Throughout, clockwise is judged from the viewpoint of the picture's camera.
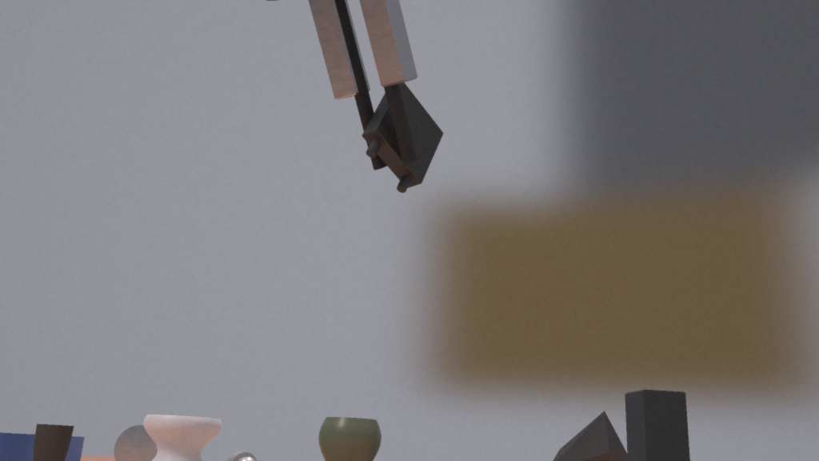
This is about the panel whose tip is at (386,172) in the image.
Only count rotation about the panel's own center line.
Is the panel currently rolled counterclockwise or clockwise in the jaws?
Counterclockwise

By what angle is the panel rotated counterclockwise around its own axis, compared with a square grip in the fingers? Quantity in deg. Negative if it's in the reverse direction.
9
